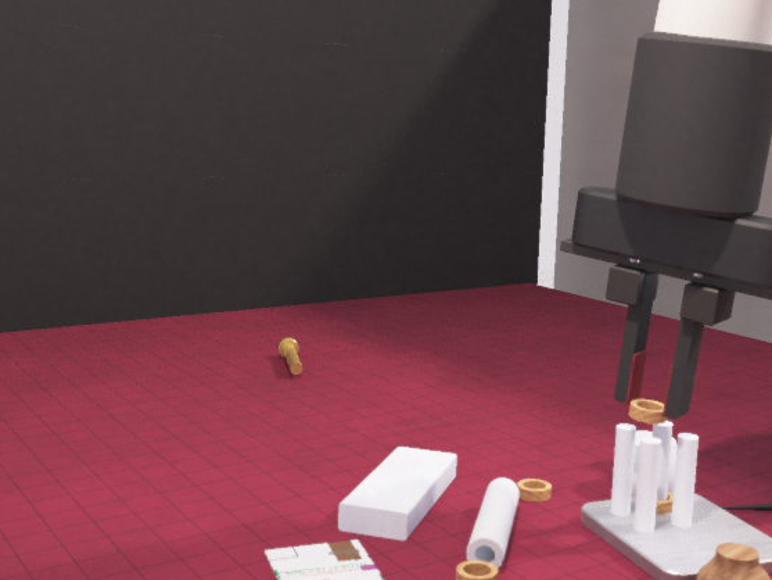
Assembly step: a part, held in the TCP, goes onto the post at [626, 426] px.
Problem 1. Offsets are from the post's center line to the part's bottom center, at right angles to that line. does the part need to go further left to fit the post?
yes
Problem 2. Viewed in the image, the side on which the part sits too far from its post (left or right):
Right
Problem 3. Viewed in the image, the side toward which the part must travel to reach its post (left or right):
Left
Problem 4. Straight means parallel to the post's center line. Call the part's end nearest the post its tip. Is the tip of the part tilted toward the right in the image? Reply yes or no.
no
